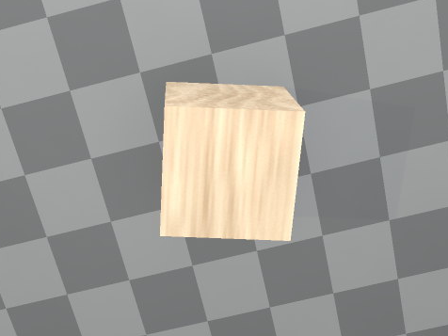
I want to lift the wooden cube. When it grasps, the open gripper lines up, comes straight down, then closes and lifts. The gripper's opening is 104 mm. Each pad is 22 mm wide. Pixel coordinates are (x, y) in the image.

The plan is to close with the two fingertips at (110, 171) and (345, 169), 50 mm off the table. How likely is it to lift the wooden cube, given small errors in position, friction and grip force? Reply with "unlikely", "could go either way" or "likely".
likely
